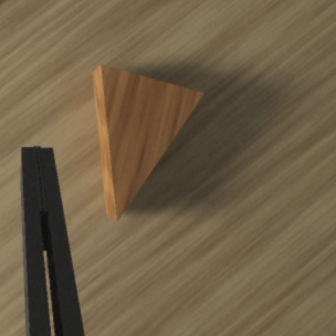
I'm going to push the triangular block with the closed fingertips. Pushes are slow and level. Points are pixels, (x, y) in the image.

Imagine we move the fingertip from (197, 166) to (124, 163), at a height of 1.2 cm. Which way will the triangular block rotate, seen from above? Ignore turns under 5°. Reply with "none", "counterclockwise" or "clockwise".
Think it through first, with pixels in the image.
In the image, it goes mostly left.
The center of mass is at (134, 126).
The push's line passes below the center of mass.
Pushing left, below the center of mass, turns it clockwise.
Answer: clockwise
